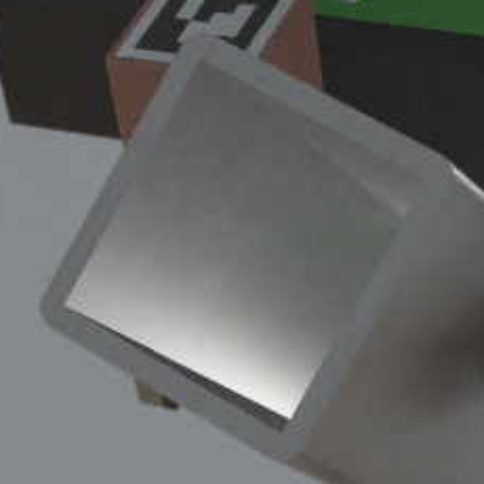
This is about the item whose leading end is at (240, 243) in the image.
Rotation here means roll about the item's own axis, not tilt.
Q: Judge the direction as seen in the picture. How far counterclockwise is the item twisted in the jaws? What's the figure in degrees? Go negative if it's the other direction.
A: -18
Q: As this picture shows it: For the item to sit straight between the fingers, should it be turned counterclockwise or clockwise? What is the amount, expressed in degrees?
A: counterclockwise, 18°
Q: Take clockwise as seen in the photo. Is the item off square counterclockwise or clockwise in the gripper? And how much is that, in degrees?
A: clockwise, 18°
